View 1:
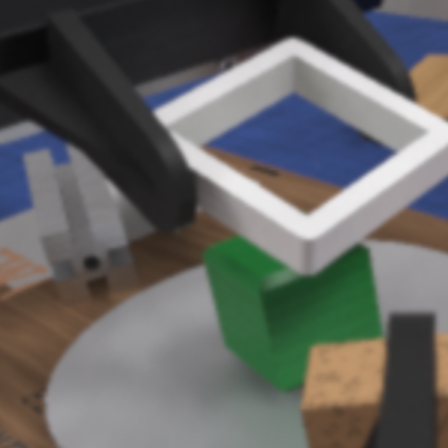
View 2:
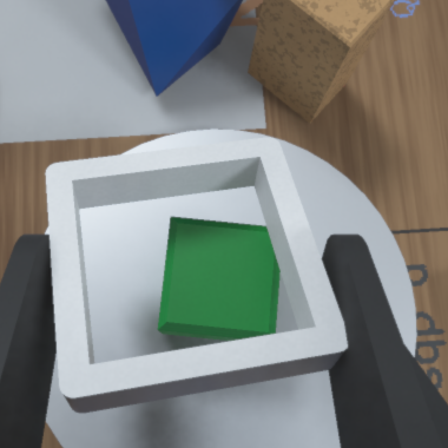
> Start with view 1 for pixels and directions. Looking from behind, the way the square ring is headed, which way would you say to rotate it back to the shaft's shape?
Clockwise.
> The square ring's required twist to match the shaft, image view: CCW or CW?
CW
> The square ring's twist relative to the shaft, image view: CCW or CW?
CCW
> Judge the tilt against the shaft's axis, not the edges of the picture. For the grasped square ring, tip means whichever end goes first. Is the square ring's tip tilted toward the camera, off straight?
No.
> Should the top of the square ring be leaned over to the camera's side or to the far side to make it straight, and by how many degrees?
To the far side, 18 degrees.
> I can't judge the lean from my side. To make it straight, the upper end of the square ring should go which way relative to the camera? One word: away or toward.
away
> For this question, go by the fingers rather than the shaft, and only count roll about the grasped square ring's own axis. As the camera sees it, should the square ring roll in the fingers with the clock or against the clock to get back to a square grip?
with the clock
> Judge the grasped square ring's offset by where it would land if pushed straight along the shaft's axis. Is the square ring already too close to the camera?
No
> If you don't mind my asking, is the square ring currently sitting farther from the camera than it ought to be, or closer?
farther
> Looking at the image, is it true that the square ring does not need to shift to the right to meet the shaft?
Yes
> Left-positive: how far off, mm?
-6.3 mm
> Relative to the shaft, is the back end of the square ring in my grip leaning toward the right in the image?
Yes
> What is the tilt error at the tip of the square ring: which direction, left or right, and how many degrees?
Left, 9°
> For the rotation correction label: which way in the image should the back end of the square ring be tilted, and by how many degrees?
Left, 9°
